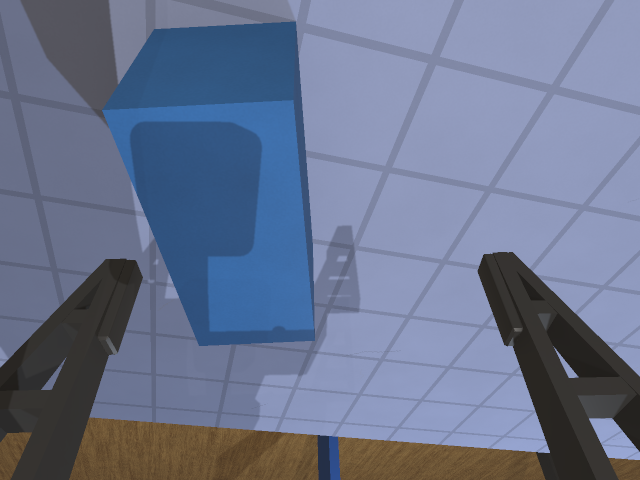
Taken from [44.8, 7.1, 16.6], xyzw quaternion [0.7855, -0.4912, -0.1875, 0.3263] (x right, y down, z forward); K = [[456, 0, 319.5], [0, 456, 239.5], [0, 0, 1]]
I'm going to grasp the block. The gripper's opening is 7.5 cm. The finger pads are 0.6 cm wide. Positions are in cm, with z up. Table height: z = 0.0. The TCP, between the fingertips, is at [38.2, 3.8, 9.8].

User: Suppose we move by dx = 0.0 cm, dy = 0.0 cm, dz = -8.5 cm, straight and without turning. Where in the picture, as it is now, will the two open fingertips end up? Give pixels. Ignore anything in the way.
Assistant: [202, 89] and [413, 87]

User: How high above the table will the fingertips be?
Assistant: 1.3 cm

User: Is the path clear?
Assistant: No
